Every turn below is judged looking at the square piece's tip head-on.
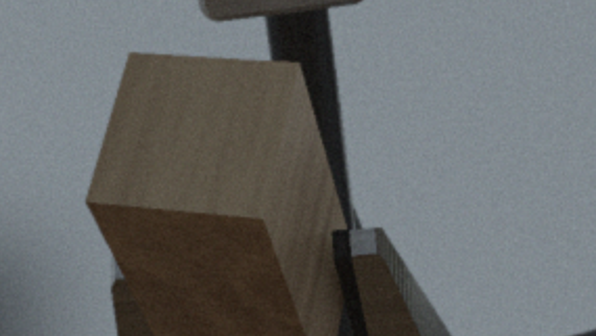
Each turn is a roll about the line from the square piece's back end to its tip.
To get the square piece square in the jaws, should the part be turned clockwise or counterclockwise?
Counterclockwise
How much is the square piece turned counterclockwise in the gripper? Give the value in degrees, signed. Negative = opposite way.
-14
